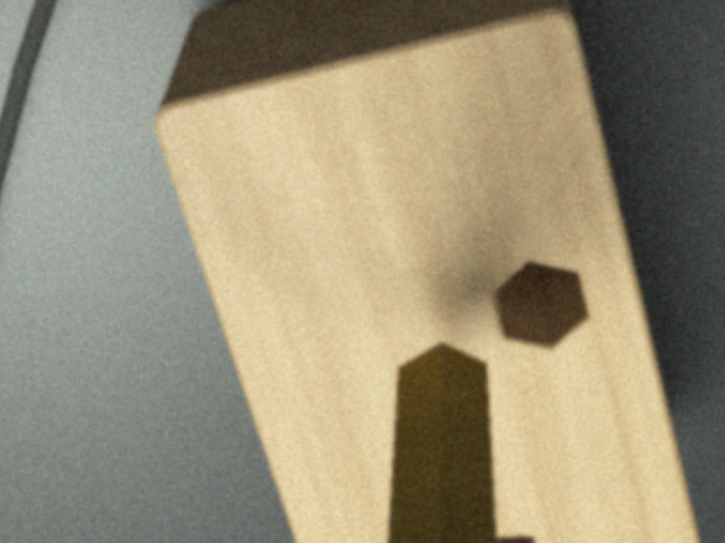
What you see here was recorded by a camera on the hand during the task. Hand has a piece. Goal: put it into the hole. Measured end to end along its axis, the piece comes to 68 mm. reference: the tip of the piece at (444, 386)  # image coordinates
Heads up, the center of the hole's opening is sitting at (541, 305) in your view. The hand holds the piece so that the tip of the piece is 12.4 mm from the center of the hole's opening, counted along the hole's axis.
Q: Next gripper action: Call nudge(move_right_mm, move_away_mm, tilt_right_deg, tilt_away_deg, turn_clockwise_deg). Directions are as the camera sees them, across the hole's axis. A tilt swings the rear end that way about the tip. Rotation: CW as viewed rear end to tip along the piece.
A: nudge(13.2, -2.2, 1, 3, -11)
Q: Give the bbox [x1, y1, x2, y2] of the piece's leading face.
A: [397, 342, 490, 430]
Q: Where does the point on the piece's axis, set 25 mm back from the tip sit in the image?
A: (443, 508)
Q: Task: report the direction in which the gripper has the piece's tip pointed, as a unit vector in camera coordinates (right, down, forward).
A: [-0.01, -0.27, 0.96]
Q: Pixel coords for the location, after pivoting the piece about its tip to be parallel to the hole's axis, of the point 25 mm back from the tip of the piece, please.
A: (451, 519)
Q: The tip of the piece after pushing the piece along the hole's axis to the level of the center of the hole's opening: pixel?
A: (441, 332)
